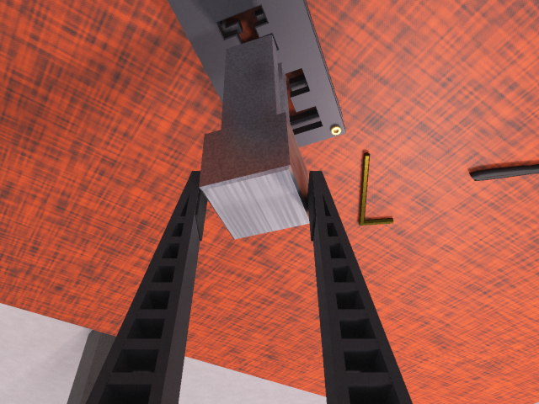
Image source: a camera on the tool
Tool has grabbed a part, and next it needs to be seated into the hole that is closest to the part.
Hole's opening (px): (247, 36)
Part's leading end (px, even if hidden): (256, 60)
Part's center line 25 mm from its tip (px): (257, 89)
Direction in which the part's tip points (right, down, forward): [-0.03, -0.76, 0.65]
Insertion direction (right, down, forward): [0.00, -0.71, 0.70]
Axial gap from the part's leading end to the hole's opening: 25.6 mm
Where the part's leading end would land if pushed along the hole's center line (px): (257, 38)
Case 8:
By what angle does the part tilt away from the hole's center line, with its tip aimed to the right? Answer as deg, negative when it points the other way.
-2.0
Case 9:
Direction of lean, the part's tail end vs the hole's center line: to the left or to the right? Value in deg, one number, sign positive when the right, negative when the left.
2.0
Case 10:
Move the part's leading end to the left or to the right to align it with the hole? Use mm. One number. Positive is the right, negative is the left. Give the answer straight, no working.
-5.5
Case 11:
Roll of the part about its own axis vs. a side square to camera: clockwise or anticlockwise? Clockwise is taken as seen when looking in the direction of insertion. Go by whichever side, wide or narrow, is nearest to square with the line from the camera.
Anticlockwise
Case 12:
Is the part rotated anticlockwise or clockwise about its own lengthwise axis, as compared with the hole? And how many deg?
3.2° clockwise
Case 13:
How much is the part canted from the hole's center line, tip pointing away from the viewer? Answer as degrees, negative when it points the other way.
-4.3
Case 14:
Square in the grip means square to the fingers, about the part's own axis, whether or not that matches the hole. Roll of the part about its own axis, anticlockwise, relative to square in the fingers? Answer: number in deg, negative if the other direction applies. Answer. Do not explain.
17.8
